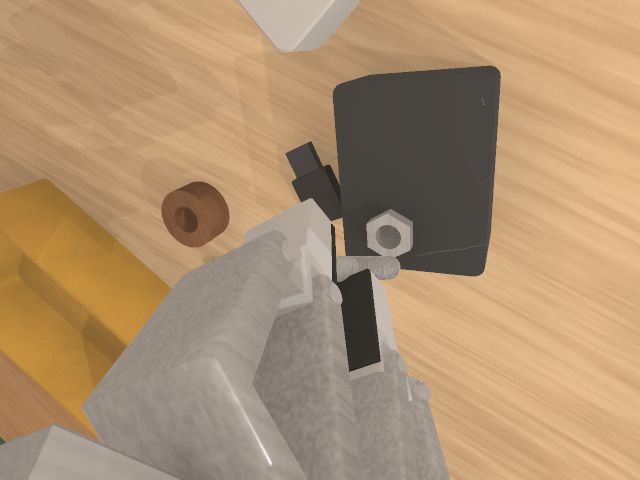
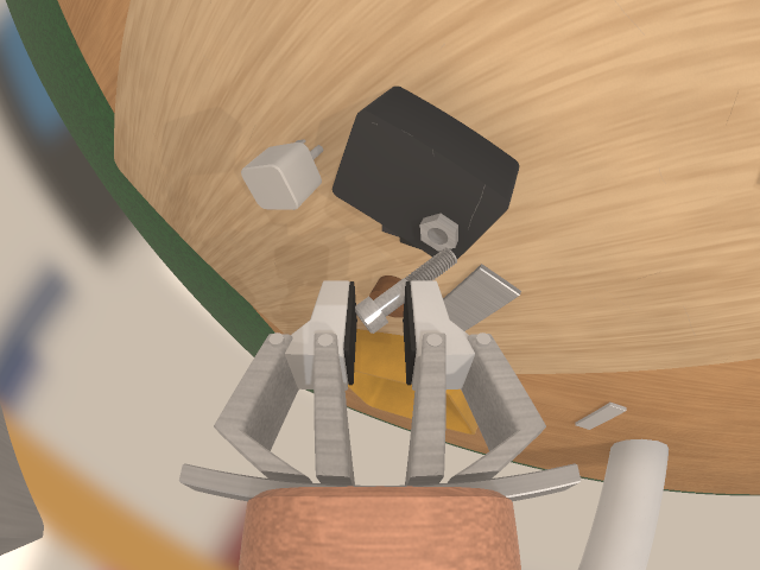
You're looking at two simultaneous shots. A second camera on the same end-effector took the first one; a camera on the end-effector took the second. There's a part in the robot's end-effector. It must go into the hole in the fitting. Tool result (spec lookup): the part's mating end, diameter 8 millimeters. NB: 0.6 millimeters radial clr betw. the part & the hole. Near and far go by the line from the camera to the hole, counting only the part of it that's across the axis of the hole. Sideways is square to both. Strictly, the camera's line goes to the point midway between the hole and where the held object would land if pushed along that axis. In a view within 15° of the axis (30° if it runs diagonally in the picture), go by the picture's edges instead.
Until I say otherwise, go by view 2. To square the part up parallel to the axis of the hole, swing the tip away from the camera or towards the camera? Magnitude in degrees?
Away, 20 degrees

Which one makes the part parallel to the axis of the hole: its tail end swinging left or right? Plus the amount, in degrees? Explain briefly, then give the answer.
Tip at [451, 255]
30 mm back along its center line: [391, 300]
If it were straight, that would be at [424, 314]
The difference has a component of 36.4 px left
At about 2.76 px/mm, that's 36.4 / 2.76 = 13.2 mm
Its tail end leans asin(13.2 / 30) = 26° that way, so its tip points right
Answer: Right, 26 degrees

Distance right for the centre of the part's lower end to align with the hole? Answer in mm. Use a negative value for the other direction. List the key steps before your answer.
Tip at [451, 255], hole at [437, 236]
Gap along the axis ≈ 7.5 mm
Pushed straight in, it lands at [456, 243]
Its miss has a component of 19.9 px right
Scale that way ≈ 2.41 px/mm
Offset = 19.9 / 2.41 = 8.3 mm
Answer: -8.3
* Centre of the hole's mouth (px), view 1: [388, 237]
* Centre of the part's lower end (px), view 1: [391, 267]
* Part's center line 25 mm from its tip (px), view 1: [341, 268]
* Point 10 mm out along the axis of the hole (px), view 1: [380, 249]
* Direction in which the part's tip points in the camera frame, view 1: [0.72, 0.03, 0.70]
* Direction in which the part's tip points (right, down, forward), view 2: [0.80, -0.58, 0.13]
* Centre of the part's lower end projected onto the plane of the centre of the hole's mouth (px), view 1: [396, 258]

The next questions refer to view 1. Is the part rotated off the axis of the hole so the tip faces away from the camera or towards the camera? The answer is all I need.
Away

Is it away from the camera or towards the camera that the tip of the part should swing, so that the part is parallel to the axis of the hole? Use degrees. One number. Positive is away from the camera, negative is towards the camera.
-9
